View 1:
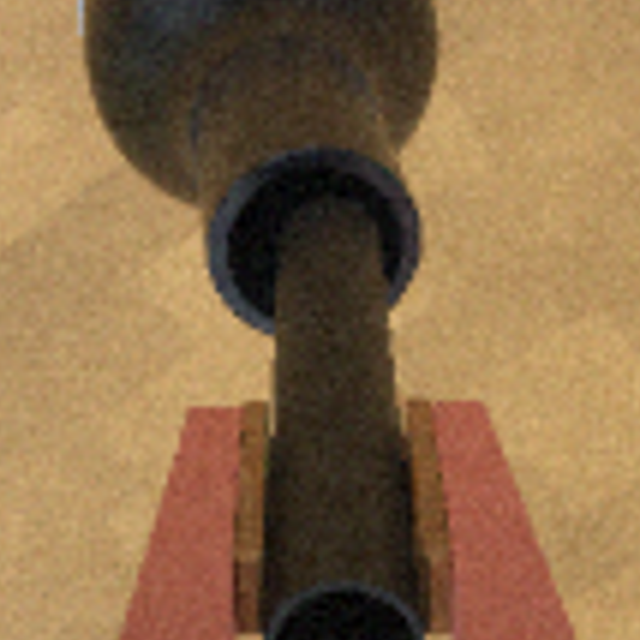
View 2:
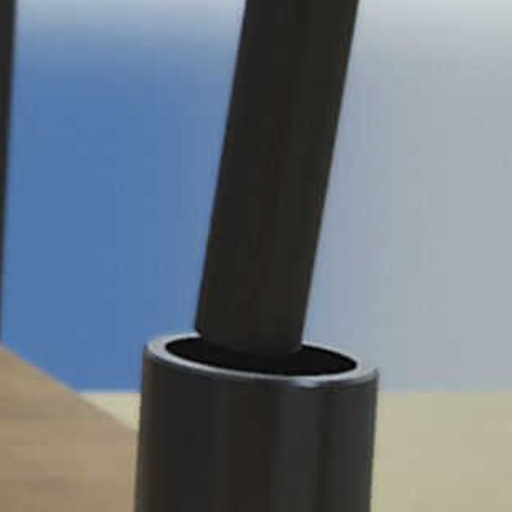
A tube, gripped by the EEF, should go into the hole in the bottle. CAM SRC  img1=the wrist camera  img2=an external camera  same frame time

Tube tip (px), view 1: (329, 246)
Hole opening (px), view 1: (315, 249)
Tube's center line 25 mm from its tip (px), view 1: (332, 347)
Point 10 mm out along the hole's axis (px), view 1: (327, 297)
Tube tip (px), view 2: (247, 335)
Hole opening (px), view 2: (259, 355)
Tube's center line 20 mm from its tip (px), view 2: (281, 126)
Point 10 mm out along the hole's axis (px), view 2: (266, 247)
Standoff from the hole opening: 0.0019 m
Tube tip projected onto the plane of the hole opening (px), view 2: (245, 356)
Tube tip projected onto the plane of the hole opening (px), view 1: (326, 238)

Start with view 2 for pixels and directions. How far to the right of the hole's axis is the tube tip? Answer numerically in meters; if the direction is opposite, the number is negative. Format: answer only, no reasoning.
-0.0013

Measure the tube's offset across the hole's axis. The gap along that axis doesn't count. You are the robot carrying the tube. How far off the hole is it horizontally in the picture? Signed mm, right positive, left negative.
-1.3 mm

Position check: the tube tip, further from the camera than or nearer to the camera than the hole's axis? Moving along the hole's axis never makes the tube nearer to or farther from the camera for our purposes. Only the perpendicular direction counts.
Nearer

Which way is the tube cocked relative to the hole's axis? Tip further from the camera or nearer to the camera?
Further

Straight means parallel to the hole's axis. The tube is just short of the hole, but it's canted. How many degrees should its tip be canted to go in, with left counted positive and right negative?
-5.5°

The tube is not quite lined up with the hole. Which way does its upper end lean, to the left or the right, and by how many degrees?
To the right, 5.5°
